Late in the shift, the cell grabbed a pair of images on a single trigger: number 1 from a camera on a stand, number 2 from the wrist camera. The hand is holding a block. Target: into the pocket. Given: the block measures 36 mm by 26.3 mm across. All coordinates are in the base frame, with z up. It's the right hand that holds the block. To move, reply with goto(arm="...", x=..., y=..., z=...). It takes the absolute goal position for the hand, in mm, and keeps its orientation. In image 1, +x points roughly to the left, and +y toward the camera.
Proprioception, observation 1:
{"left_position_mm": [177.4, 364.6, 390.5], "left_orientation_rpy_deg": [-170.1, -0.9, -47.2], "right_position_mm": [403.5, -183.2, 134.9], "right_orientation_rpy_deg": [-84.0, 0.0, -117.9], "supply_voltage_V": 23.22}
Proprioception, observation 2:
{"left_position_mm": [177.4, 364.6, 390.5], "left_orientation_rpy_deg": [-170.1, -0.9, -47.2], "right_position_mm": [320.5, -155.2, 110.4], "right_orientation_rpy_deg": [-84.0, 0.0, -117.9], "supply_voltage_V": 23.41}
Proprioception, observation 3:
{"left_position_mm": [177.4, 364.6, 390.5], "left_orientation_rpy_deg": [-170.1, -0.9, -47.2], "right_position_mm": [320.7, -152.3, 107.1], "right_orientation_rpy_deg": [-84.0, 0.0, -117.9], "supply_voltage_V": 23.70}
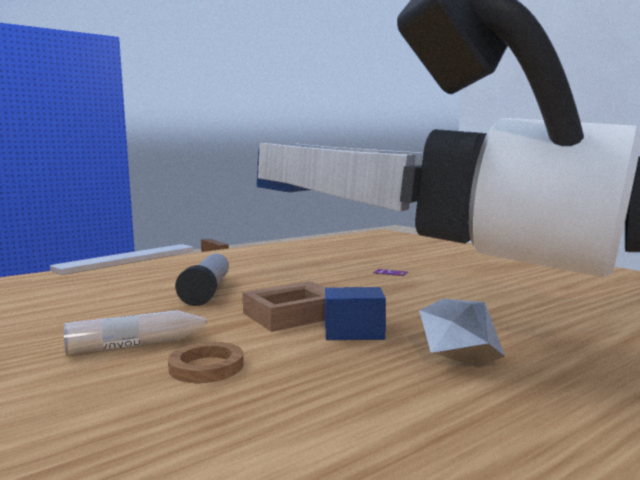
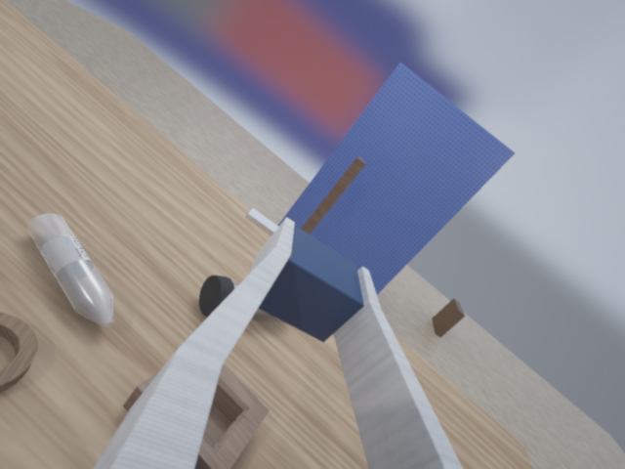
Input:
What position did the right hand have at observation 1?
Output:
[403.5, -183.2, 134.9]

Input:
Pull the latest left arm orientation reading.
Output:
[-170.1, -0.9, -47.2]
